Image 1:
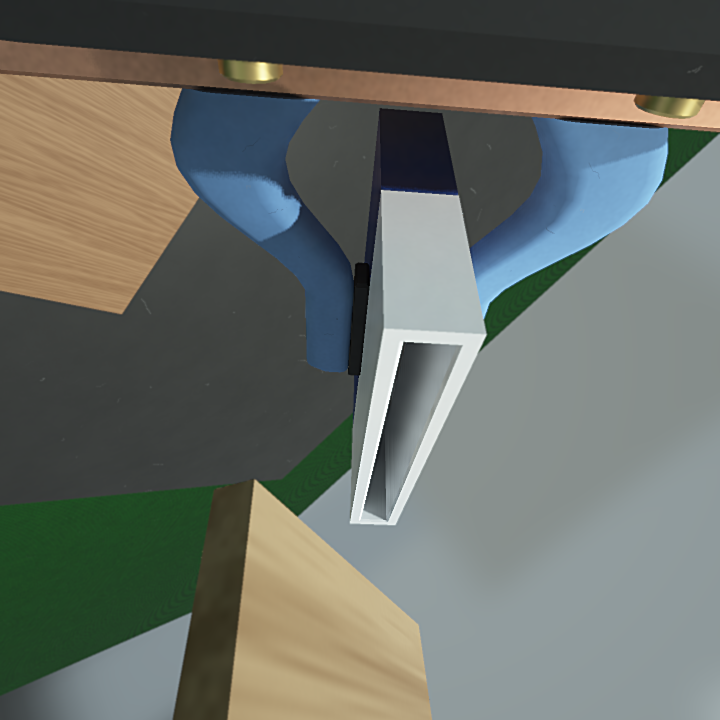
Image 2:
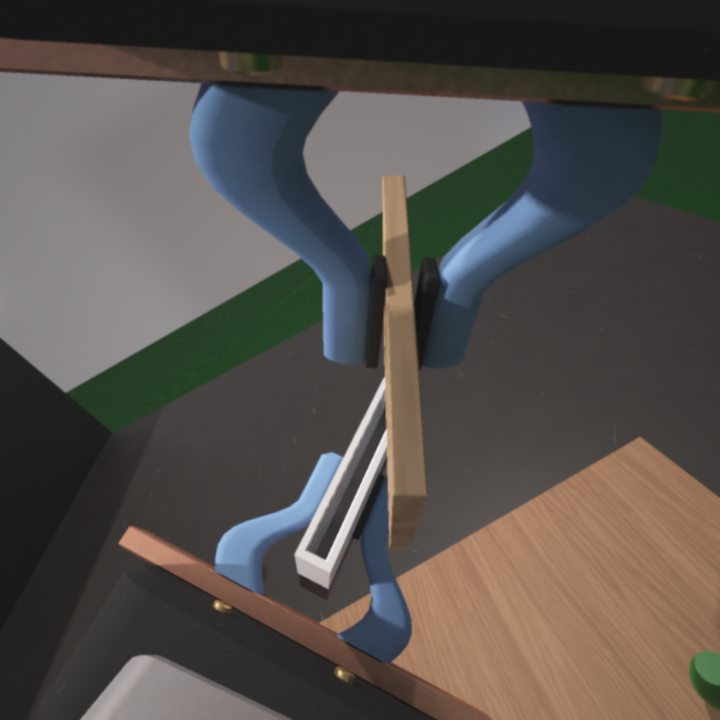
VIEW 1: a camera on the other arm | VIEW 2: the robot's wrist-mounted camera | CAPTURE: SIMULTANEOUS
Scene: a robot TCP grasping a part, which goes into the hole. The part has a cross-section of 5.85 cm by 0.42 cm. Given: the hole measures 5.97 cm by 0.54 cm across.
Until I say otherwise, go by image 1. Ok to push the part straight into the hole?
No. Swing the part's back end 5° to the left and 8° further from the camera, pivoting on its leading end. Twist it 24° clockwise, as seen from its back end. Move the part 6 mm to the right and 2 mm nearer to the camera. Then push it straight in.

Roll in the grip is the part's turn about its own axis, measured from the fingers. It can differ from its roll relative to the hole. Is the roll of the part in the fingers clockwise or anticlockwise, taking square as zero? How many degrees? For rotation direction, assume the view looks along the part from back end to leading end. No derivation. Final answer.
1° anticlockwise

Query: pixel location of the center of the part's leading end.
[350, 578]

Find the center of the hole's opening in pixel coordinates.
[391, 465]

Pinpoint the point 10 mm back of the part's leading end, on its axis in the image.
[354, 666]

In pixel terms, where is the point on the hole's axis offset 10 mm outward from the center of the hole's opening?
[393, 533]

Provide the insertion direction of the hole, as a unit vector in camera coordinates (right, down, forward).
[0.02, -0.81, 0.59]

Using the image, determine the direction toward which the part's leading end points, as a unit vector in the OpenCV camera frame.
[-0.07, -0.71, 0.70]

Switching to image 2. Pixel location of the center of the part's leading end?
[394, 428]

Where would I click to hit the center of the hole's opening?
[364, 453]

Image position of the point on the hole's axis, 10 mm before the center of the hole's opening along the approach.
[368, 437]

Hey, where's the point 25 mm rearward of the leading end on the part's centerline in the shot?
[396, 383]

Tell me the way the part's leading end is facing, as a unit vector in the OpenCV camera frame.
[0.05, 0.51, 0.86]

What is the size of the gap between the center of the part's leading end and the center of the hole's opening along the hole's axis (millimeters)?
15

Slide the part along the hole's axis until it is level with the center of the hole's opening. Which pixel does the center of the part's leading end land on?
[387, 453]

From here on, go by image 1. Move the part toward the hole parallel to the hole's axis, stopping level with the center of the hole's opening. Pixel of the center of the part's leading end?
[353, 470]
